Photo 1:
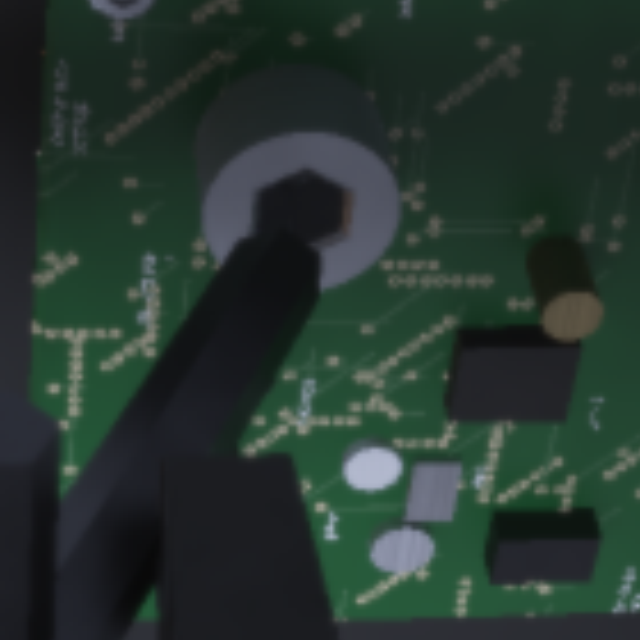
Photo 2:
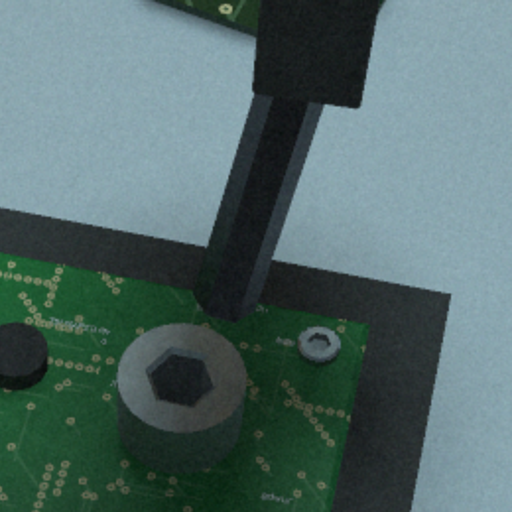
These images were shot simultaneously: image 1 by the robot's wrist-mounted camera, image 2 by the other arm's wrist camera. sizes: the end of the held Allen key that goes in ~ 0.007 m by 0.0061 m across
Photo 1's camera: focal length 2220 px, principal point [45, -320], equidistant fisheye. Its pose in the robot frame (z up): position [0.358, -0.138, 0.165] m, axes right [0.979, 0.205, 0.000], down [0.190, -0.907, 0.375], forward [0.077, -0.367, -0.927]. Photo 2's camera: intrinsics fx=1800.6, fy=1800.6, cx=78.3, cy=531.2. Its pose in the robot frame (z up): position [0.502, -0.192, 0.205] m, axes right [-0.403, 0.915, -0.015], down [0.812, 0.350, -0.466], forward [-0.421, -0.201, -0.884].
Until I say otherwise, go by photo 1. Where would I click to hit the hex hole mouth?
[301, 214]

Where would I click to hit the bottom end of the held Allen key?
[279, 267]

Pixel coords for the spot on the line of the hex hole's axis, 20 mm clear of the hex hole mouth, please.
[330, 389]

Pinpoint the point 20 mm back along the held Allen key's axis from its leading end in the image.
[191, 411]

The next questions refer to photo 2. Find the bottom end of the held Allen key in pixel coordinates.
[222, 305]

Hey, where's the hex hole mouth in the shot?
[181, 377]

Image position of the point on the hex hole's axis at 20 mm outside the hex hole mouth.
[188, 272]

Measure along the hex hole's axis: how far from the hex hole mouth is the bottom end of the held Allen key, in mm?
11 mm

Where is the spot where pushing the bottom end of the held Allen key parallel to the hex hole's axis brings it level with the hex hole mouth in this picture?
[217, 361]

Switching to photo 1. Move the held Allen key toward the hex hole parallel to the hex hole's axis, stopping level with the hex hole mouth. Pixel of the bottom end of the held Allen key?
[266, 176]

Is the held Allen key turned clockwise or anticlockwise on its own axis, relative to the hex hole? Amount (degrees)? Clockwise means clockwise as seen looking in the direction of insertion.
2 degrees anticlockwise

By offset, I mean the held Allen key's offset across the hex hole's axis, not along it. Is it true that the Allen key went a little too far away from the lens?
No

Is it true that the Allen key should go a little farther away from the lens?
Yes

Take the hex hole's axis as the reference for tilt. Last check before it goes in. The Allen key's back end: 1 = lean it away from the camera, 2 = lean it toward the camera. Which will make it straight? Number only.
1

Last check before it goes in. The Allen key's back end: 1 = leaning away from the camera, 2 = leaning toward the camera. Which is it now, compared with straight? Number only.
2

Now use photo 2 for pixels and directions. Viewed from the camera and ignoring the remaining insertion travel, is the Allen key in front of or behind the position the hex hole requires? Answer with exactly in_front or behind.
behind

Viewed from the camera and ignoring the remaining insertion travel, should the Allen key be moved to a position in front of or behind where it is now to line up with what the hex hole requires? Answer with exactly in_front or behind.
in_front
